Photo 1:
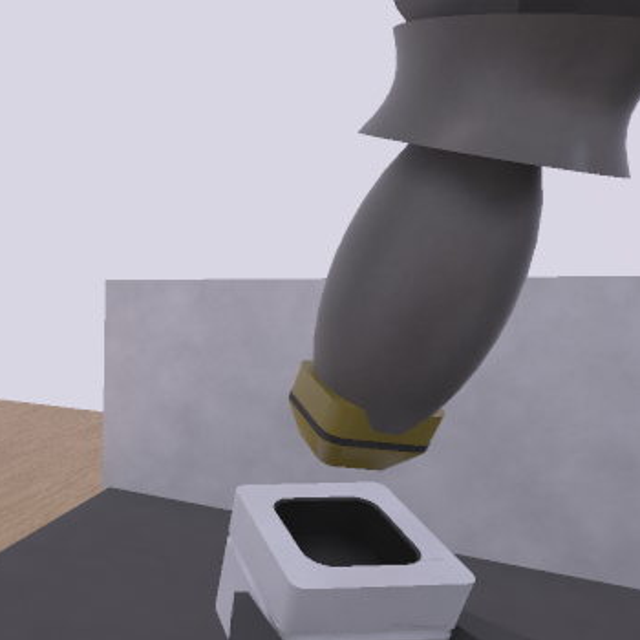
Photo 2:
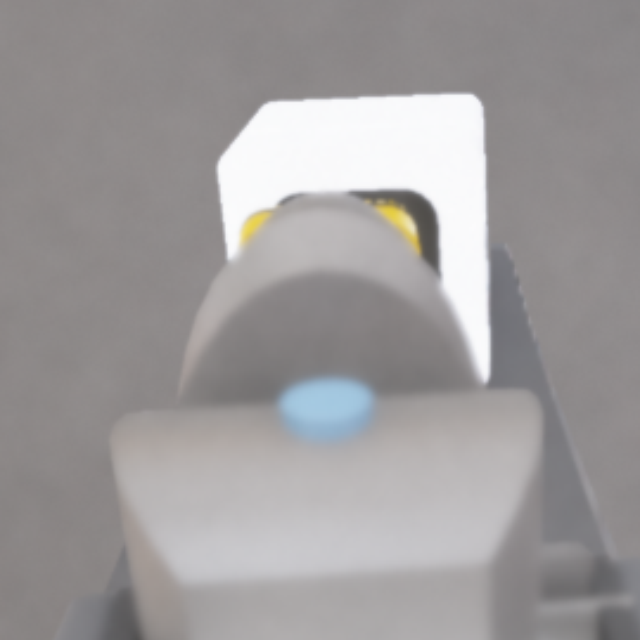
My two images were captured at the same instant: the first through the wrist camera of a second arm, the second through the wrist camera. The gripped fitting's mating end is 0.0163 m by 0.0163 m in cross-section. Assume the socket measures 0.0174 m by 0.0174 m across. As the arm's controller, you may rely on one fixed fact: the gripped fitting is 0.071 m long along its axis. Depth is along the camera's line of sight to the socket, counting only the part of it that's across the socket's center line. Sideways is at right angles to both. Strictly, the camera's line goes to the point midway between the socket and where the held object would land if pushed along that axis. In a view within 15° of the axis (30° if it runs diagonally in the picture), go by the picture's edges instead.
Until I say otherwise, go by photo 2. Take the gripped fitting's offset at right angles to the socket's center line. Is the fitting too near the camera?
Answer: Yes
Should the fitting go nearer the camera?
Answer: No
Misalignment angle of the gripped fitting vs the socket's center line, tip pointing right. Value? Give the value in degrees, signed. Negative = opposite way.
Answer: -7
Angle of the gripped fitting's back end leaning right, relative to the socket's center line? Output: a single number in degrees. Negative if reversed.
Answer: +7
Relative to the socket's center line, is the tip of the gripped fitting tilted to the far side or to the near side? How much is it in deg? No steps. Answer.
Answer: 1° to the near side
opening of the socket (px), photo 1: [343, 528]
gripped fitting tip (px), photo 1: [341, 449]
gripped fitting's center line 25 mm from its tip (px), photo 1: [410, 291]
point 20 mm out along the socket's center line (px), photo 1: [376, 415]
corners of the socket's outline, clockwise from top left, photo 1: [269, 499], [368, 497], [428, 562], [313, 565]
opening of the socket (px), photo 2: [357, 274]
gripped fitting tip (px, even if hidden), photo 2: [330, 271]
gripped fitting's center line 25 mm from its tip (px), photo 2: [334, 374]
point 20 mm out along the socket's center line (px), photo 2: [338, 336]
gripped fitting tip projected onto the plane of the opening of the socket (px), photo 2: [342, 238]
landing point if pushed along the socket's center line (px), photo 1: [324, 514]
